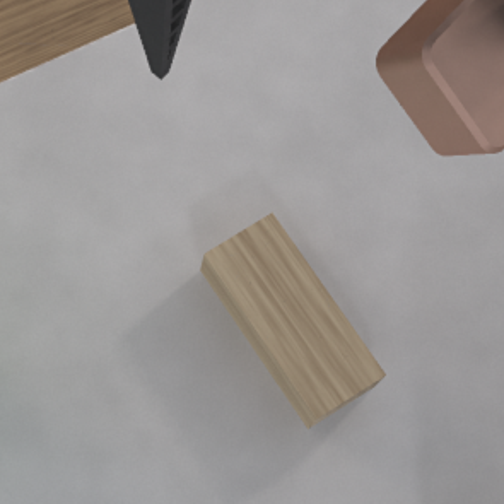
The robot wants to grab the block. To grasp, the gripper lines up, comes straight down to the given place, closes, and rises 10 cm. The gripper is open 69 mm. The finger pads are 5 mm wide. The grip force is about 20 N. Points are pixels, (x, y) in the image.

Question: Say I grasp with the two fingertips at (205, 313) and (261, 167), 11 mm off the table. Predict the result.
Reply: It slips out as the fingers close.
